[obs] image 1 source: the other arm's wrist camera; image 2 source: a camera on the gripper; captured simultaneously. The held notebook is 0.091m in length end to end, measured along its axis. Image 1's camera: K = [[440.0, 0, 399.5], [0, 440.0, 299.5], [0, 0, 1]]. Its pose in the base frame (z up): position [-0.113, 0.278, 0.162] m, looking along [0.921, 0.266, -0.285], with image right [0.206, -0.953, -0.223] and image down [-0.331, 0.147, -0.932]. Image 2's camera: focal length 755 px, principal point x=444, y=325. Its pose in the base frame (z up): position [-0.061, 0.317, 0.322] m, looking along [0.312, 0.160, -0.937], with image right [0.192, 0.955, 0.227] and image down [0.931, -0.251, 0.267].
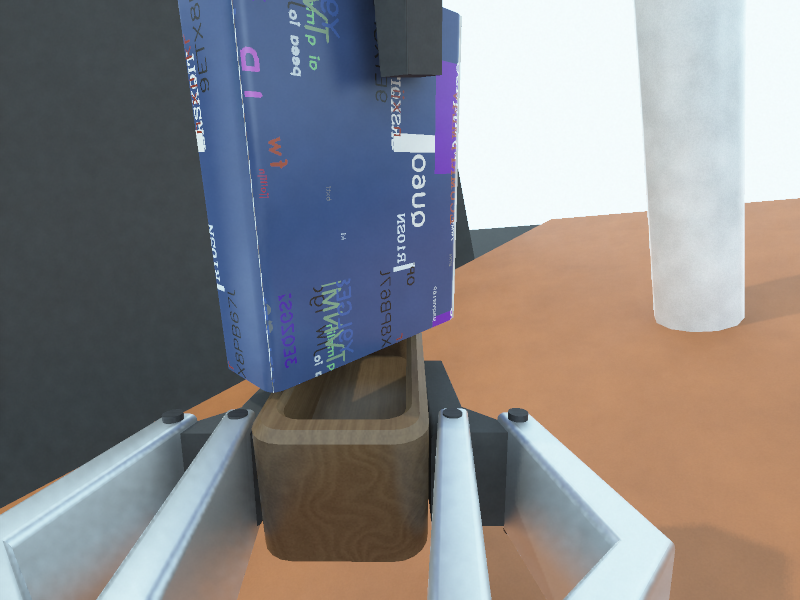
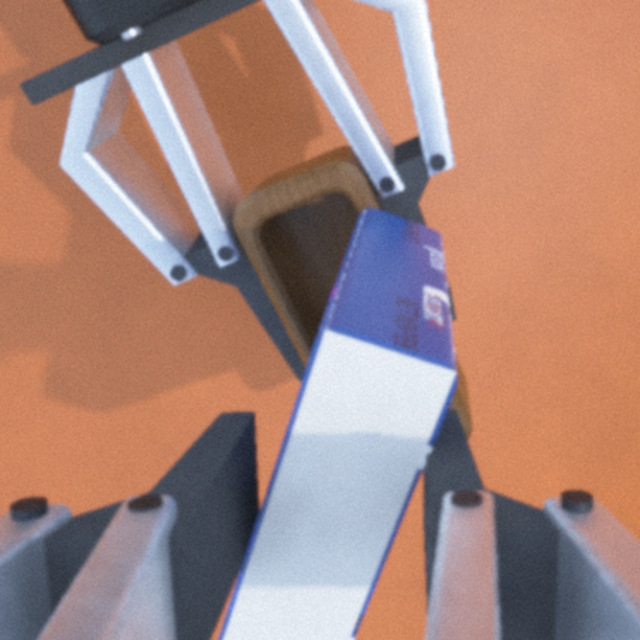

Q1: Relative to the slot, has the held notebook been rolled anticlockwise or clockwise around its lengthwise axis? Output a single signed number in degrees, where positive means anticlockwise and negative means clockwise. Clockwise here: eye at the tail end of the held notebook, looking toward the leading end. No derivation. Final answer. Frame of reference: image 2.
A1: -42
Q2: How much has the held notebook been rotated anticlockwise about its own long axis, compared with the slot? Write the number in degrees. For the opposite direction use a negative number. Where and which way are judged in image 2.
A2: -42
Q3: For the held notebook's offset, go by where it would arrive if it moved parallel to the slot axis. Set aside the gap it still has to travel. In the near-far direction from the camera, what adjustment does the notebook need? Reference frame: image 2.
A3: Move it nearer the camera.
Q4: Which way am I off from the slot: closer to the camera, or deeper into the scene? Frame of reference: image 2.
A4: Deeper into the scene.
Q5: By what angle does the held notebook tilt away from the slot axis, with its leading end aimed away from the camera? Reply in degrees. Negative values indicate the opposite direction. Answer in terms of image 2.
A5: 0
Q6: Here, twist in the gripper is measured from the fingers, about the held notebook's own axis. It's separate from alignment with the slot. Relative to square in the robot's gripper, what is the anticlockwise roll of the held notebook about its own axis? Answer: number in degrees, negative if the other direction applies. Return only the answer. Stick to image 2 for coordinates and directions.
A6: -19
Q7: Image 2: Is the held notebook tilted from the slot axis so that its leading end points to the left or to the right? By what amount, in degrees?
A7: 0°
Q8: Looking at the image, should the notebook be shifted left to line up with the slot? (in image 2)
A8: Yes
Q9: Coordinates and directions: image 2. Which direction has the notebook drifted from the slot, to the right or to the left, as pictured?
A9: It has drifted to the right.
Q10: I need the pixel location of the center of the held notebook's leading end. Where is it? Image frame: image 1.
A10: x=354, y=338
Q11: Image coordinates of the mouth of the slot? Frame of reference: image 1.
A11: x=359, y=347
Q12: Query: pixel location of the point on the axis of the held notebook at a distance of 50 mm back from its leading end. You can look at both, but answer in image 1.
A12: x=347, y=167
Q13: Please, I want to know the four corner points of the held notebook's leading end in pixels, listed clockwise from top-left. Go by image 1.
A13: x=223, y=365, x=404, y=303, x=455, y=317, x=271, y=395
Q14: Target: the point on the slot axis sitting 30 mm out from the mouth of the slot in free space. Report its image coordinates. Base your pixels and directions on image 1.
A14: x=355, y=248
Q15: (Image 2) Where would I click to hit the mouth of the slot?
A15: x=355, y=328
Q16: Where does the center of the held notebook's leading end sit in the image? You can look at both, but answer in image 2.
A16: x=364, y=335
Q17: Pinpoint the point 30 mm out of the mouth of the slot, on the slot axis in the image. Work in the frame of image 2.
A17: x=346, y=371
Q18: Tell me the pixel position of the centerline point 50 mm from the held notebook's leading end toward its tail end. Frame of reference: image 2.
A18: x=348, y=417
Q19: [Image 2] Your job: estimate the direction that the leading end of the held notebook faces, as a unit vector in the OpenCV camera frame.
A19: [-0.03, -0.35, 0.94]
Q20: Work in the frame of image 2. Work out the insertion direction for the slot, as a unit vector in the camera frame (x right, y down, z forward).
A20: [-0.03, -0.36, 0.93]
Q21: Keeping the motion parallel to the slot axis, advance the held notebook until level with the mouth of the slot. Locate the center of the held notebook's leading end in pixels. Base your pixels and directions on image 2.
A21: x=364, y=333
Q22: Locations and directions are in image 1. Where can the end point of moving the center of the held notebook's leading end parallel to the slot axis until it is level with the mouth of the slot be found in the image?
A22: x=354, y=344
